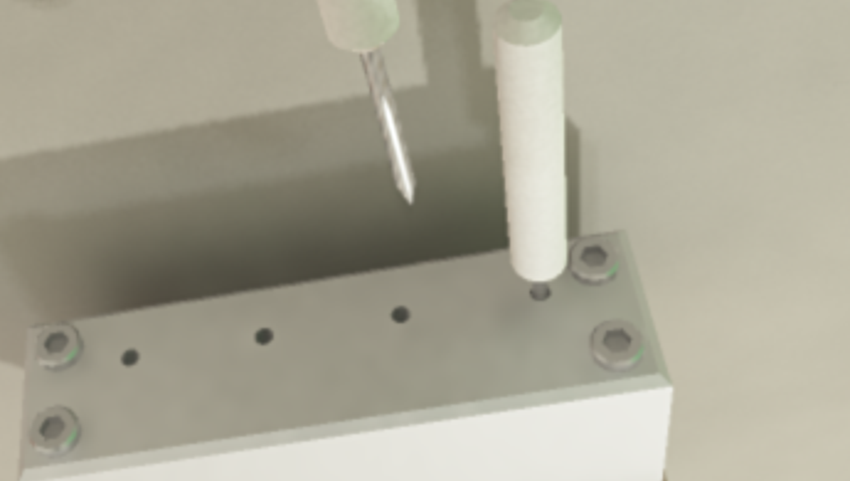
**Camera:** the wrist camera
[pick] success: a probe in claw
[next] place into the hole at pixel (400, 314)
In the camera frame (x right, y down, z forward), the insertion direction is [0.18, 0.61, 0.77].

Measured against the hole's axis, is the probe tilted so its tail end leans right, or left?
left
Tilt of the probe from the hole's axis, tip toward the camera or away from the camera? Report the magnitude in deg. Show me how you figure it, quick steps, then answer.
If it were straight, the probe would be seen about 36° from end-on
It's seen about 46° from end-on
Its tail end leans 46 - 36 = 10° away from the camera, so its tip points toward the camera
So: toward, 10 degrees
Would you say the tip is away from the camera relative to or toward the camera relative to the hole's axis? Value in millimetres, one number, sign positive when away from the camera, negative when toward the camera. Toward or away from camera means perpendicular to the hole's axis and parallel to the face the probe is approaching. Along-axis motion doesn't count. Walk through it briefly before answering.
Tip at (410,202), hole at (400,314)
Gap along the axis ≈ 37.7 mm
Pushed straight in, it lands at (441,374)
Its miss has a component of 66.7 px toward the camera
Scale that way ≈ 6.87 px/mm
Offset = 66.7 / 6.87 = 9.7 mm
So: -9.7
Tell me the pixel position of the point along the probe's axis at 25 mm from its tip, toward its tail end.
(359,11)
